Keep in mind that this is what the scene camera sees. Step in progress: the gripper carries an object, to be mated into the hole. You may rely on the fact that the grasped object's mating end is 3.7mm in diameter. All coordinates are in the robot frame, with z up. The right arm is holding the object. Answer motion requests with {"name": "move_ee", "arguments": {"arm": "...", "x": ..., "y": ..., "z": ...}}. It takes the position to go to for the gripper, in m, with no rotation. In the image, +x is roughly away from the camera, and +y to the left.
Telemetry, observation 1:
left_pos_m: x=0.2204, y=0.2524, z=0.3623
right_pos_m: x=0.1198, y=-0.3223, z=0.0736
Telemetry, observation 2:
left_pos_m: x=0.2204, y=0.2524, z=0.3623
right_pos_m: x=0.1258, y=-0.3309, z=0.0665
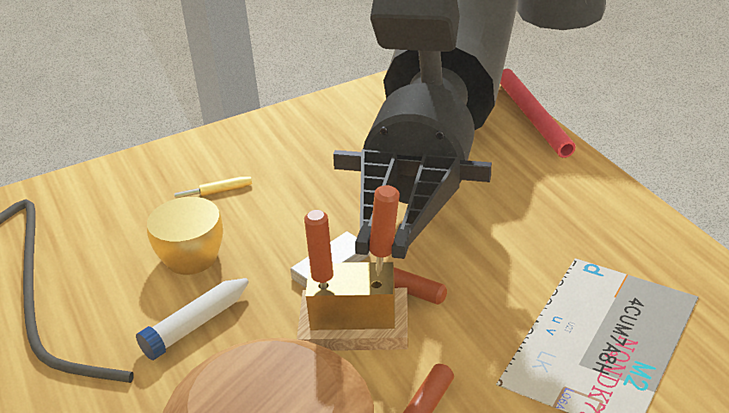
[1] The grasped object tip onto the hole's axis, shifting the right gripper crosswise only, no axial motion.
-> {"name": "move_ee", "arguments": {"arm": "right", "x": 0.1262, "y": -0.3297, "z": 0.0665}}
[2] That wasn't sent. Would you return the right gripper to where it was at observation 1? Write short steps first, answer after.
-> Now at x=0.1258, y=-0.3309, z=0.0665
Move by x=-0.0060, y=0.0086, z=0.0071
x: 0.1258 - 0.0060 = 0.1198
y: -0.3309 + 0.0086 = -0.3223
z: 0.0665 + 0.0071 = 0.0736
So: {"name": "move_ee", "arguments": {"arm": "right", "x": 0.1198, "y": -0.3223, "z": 0.0736}}
